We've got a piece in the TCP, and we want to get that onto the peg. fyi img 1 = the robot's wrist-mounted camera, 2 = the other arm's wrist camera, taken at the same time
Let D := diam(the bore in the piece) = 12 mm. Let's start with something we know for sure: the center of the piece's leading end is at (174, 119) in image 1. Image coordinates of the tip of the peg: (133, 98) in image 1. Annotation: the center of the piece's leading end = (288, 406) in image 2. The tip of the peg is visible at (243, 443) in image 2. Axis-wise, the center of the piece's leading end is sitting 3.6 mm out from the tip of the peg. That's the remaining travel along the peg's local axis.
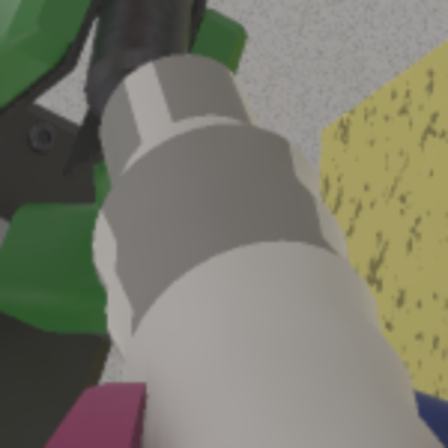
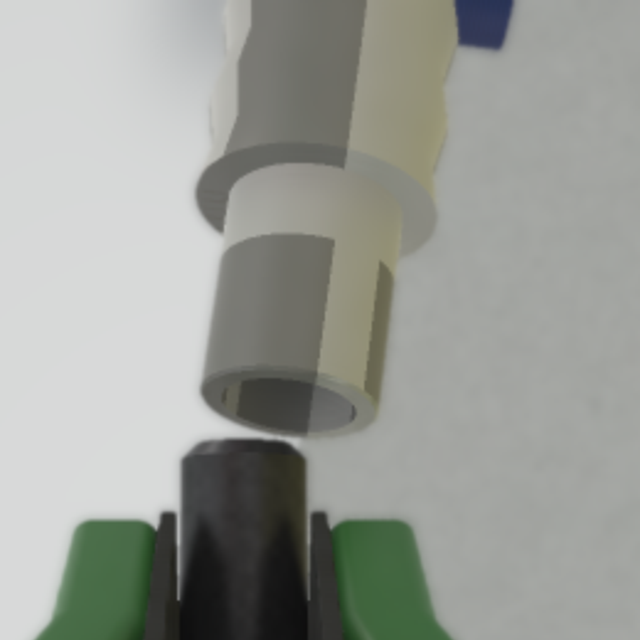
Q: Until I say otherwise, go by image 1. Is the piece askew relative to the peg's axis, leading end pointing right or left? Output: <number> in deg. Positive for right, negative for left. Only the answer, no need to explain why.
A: -13
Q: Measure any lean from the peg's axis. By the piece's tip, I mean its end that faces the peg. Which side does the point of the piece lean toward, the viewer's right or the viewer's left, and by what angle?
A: The viewer's left, 13°
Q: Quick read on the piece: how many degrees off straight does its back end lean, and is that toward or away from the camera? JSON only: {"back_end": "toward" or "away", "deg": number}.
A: {"back_end": "toward", "deg": 8}
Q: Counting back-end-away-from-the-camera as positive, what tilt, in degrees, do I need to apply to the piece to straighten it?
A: 8 degrees
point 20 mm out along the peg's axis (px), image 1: (115, 232)
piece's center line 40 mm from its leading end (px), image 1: (261, 380)
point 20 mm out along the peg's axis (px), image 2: (243, 212)
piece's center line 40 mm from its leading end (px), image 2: (342, 14)
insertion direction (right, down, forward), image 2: [0.00, 1.00, -0.02]
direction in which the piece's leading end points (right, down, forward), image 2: [-0.14, 0.96, -0.25]
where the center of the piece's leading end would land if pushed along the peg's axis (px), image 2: (288, 446)
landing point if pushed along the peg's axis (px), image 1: (176, 98)
